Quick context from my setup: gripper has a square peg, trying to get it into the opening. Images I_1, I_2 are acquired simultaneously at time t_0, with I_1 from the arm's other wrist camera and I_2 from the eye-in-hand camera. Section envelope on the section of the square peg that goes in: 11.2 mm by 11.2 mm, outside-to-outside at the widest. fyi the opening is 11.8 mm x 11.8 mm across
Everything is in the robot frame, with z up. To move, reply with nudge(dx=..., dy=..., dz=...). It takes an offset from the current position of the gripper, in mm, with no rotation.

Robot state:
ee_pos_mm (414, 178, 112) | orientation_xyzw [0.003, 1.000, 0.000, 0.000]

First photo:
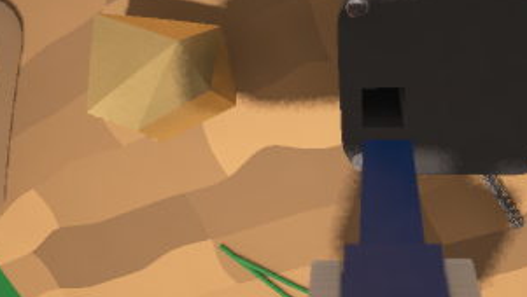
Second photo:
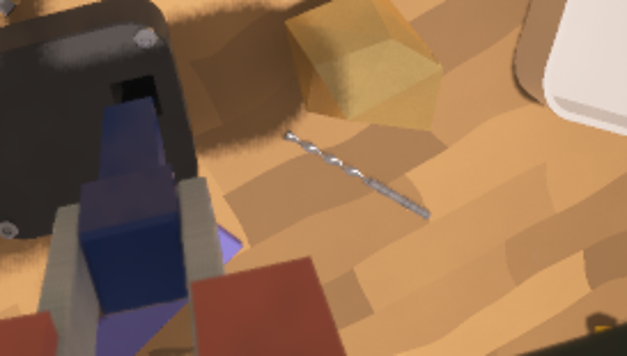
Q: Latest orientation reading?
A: [0.003, 1.000, 0.000, 0.000]

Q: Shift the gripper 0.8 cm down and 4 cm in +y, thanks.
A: nudge(dx=0, dy=40, dz=-8)
